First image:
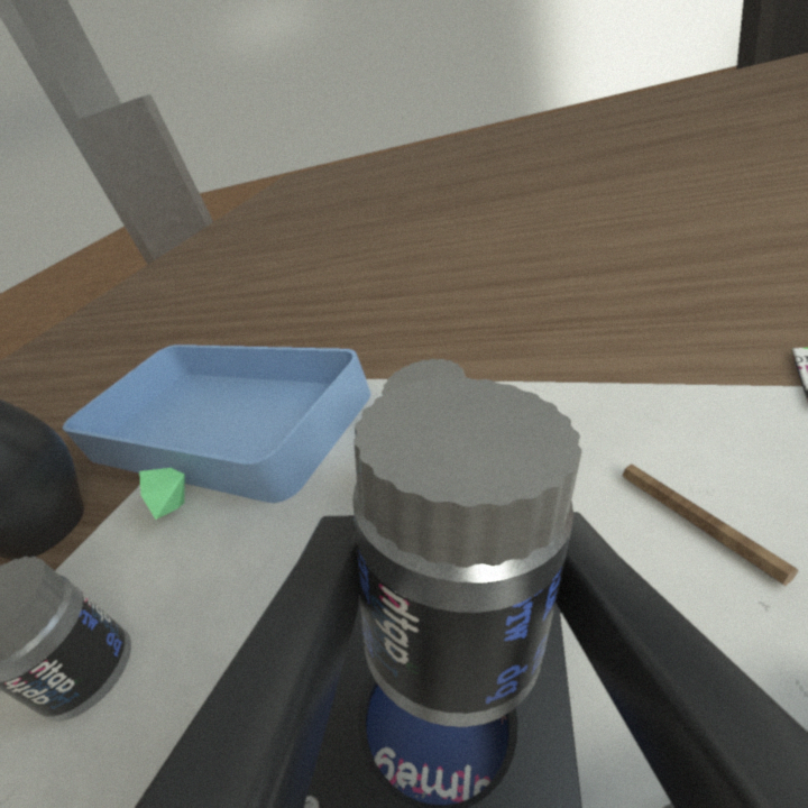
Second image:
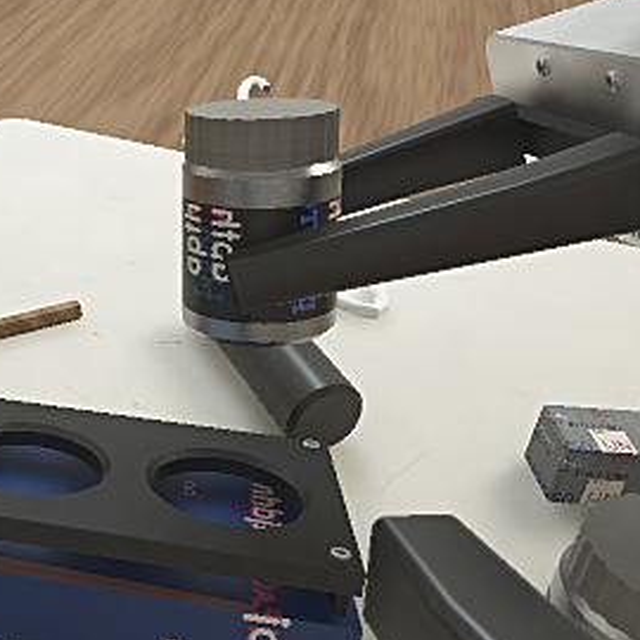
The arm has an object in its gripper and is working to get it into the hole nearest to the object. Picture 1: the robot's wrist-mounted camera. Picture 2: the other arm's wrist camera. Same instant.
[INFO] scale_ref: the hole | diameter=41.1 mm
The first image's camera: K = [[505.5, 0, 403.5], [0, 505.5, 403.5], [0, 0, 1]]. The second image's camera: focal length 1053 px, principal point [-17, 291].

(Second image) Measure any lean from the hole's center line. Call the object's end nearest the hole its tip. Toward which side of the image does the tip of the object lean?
Right

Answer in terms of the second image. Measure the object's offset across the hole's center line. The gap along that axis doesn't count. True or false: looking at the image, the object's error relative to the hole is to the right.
True

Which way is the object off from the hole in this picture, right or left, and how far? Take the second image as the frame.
Right, 1 mm

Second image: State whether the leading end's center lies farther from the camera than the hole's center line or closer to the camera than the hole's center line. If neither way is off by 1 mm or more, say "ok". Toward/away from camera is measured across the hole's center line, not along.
farther

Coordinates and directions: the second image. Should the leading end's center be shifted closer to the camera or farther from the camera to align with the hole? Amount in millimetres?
2 mm closer
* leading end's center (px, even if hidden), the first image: [451, 638]
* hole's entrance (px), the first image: [437, 713]
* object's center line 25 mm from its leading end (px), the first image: [456, 561]
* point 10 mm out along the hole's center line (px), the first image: [438, 698]
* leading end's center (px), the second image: [257, 323]
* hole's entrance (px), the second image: [227, 484]
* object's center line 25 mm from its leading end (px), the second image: [259, 231]
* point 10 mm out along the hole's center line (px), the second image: [232, 451]
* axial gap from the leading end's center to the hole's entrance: 47 mm
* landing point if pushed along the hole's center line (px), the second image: [232, 482]
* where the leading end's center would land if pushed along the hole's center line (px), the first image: [444, 720]
